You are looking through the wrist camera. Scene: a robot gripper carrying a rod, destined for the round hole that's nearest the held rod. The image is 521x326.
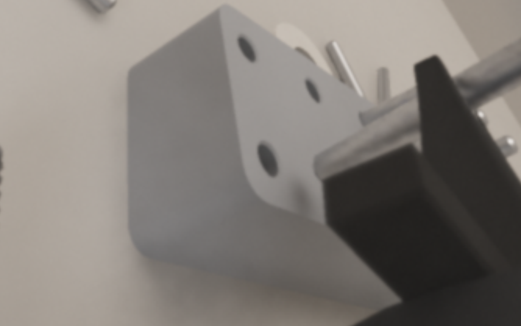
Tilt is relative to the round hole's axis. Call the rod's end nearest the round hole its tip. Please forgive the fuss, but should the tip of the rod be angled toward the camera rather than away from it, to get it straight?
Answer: Yes

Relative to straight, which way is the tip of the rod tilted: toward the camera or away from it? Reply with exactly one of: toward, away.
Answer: away

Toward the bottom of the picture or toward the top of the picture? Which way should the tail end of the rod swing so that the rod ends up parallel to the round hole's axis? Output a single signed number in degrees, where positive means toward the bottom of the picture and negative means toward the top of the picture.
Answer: +3

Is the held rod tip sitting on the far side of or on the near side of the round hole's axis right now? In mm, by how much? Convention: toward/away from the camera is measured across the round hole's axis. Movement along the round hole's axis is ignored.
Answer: Far side, 8 mm

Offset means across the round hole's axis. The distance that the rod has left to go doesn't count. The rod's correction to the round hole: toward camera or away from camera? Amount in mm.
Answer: Toward camera, 8 mm.
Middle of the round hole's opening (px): (270,159)
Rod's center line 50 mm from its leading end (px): (502,71)
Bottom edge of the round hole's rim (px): (277,175)
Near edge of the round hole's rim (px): (262,162)
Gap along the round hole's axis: 7 mm
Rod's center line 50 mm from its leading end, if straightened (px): (513,81)
